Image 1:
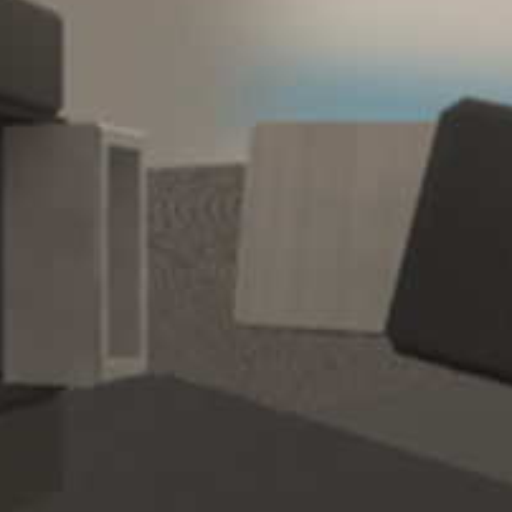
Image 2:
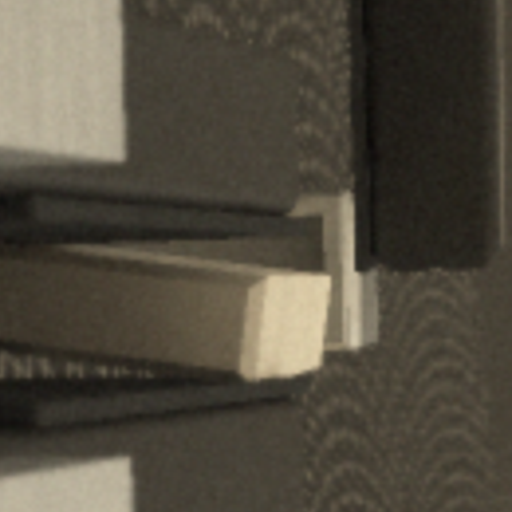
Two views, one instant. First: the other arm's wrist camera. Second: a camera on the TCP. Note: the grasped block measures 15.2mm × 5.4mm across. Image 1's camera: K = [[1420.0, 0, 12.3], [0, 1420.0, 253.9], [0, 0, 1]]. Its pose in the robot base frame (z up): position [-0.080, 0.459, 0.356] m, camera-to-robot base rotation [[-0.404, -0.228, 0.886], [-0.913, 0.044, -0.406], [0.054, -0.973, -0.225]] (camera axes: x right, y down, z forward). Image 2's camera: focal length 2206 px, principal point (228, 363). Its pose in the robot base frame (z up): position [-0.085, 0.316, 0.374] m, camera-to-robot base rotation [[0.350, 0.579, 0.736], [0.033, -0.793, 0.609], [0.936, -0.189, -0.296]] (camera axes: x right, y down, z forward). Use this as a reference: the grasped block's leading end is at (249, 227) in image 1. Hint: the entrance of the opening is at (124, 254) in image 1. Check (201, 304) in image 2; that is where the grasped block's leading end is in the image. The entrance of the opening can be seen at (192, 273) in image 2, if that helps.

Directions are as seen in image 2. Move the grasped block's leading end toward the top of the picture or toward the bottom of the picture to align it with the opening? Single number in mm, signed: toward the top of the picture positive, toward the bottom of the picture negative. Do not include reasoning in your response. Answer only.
2
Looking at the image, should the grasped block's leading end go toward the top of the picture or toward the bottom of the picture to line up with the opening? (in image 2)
up
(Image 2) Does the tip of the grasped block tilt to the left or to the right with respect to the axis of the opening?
right
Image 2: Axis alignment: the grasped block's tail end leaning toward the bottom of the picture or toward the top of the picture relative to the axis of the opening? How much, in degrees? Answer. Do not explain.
down, 1°
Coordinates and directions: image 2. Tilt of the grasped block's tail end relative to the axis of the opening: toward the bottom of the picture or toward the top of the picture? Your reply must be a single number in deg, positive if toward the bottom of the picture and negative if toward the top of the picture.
1
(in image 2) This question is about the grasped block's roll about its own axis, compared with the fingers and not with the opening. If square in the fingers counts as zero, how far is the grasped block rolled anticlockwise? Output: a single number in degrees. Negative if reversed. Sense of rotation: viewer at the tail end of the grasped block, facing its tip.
-8
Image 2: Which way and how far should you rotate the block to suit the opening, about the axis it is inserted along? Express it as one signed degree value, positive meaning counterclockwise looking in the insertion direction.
+8°
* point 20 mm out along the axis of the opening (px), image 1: (383, 254)
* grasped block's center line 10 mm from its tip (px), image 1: (381, 231)
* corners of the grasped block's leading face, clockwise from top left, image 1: (248, 133), (263, 144), (249, 320), (234, 314)
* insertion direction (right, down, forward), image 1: [-0.89, 0.00, 0.45]
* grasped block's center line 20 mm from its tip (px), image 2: (124, 310)
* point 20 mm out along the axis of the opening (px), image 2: (133, 270)
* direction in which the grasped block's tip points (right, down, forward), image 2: [0.18, -0.04, 0.98]
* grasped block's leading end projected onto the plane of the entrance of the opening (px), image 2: (225, 303)
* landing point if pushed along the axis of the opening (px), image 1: (134, 228)
